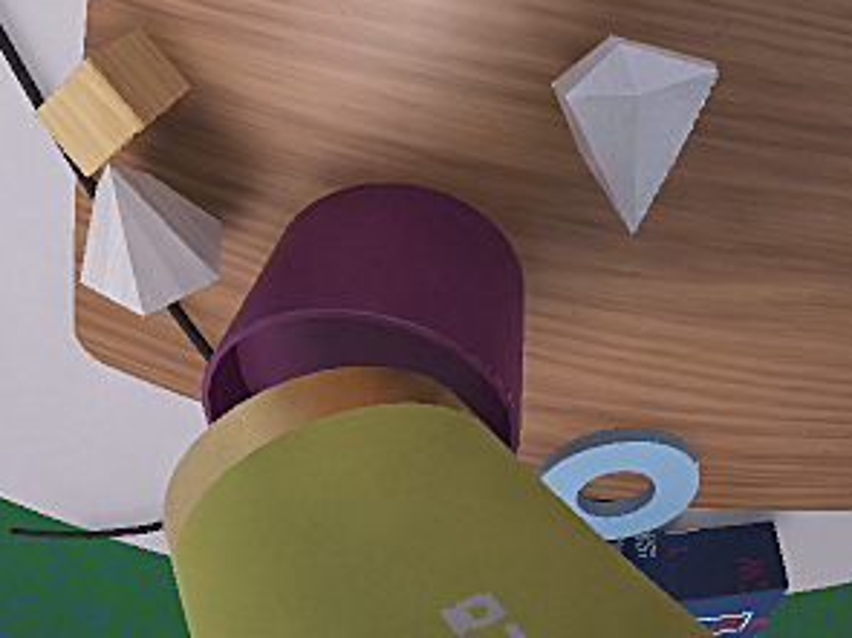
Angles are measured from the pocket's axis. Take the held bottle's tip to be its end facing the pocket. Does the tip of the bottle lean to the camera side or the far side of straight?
It leans to the far side, by 18°.
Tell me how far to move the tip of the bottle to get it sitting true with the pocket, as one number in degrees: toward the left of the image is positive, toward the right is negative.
-30°
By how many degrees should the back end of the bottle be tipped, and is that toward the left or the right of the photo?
30°, toward the left.
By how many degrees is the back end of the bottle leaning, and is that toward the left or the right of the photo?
30°, toward the right.
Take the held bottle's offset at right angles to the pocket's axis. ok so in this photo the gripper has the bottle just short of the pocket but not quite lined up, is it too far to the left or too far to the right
too far to the left
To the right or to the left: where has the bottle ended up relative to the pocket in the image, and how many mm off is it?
To the left, 2 mm
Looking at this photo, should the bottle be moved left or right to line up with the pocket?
It should be moved right.
